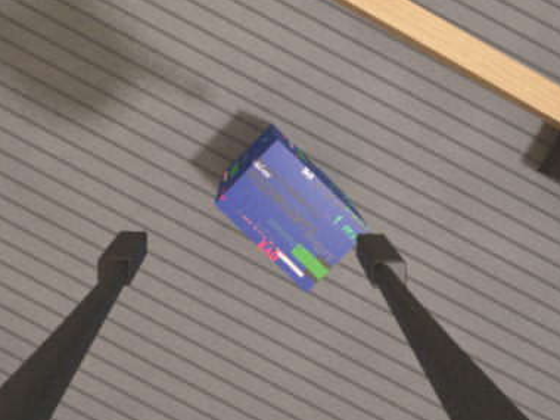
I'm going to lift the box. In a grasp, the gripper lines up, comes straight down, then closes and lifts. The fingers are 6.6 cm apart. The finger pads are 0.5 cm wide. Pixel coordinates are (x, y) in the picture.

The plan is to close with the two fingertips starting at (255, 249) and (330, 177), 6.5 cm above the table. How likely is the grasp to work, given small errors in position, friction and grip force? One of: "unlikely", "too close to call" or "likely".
too close to call
